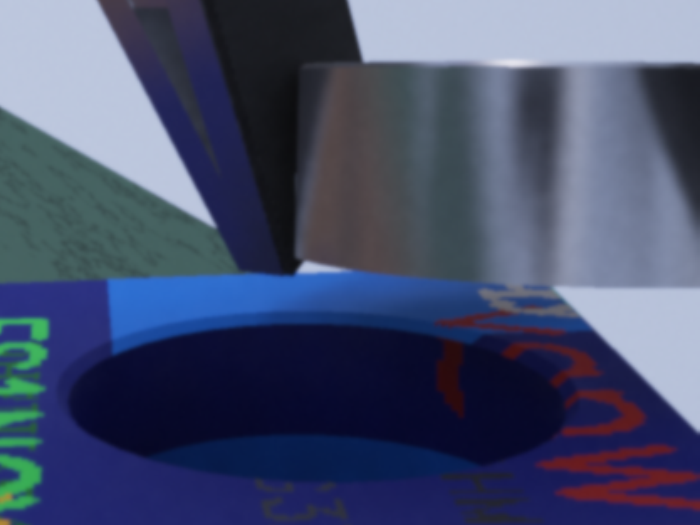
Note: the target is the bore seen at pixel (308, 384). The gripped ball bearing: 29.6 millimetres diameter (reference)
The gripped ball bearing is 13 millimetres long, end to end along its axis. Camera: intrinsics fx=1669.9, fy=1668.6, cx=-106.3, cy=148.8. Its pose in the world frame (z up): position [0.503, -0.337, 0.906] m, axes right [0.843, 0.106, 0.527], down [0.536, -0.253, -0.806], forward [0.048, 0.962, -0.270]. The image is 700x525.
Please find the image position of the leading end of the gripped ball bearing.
[529, 262]

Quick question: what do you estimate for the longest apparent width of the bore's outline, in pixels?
496 px

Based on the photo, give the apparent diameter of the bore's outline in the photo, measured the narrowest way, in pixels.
163 px

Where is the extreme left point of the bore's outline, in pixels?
[71, 376]

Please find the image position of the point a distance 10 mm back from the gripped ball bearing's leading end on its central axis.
[533, 108]

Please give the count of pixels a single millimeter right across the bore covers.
16.5

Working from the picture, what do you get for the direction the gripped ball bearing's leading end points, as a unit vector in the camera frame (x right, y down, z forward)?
[-0.01, 1.00, 0.03]

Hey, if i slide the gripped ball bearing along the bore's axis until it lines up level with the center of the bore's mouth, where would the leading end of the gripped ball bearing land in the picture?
[528, 342]

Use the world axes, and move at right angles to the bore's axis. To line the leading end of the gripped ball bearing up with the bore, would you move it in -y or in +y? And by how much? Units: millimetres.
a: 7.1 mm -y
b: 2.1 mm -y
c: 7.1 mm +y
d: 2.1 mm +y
a

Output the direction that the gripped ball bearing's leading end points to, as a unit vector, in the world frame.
[0.53, -0.22, -0.82]

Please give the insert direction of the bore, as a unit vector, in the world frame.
[0.59, -0.06, -0.81]

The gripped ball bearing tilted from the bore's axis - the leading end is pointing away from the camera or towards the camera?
towards

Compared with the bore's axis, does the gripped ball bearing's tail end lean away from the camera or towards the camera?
away

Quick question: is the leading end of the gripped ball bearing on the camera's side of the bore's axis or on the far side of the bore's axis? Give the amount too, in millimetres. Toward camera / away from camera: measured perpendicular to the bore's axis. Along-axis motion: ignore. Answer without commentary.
far side, 9.7 mm

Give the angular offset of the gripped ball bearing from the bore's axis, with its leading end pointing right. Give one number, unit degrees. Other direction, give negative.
-2

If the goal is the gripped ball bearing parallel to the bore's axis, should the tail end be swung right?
no

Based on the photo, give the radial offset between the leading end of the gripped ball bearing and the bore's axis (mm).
16.6 mm
